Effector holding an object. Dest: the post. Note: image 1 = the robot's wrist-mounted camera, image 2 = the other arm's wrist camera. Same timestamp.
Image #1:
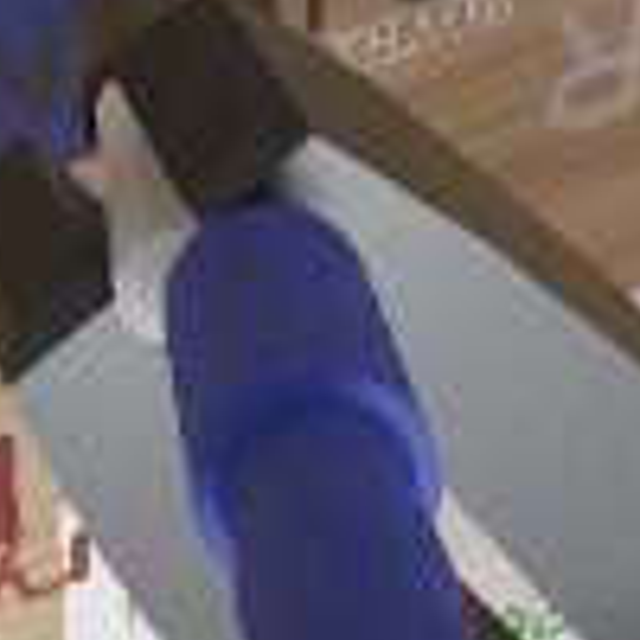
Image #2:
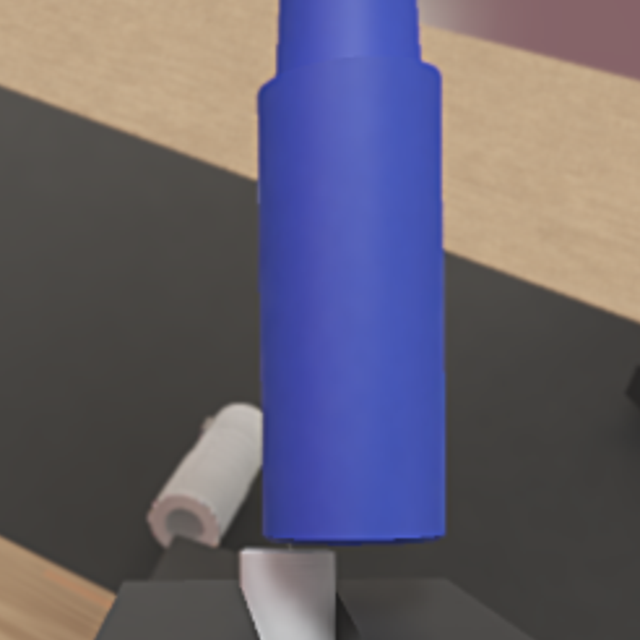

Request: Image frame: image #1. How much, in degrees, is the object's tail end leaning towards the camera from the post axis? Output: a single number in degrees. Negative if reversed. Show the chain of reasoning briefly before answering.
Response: If it were straight, the object would be seen about 16° from end-on
It's seen about 18° from end-on
Its tail end leans 18 - 16 = 2° away from the camera, so its leading end points towards the camera
So: -2

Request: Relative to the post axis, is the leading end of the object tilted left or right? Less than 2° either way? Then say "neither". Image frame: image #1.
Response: neither

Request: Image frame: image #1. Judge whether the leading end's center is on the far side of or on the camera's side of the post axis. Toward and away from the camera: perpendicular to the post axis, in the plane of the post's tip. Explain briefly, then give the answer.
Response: Image #1: leading end at (265, 303), post at (171, 288)
Image #2: leading end at (352, 539), post at (287, 551)
Let g be the gap along the axis, d the offset away from image #1's camera, and s the offset to the right in image #1
s ≈ 3.9 mm
In image #1 it looks 1.4 mm out along the axis: 0.26 g + 0.96 d - 0.06 s = 1.4
In image #2 it looks 0.6 mm out along the axis: 1.0 g - 0.04 d - 0.01 s = 0.6
Solving: g = 0.7 mm, d = 1.5 mm
So: Far side
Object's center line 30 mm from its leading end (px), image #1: (336, 560)
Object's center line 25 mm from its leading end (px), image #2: (347, 52)
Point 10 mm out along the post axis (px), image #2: (286, 368)
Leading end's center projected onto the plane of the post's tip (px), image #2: (352, 553)
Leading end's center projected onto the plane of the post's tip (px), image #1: (264, 299)

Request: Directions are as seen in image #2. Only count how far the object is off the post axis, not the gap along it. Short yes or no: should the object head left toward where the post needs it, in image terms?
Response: Yes
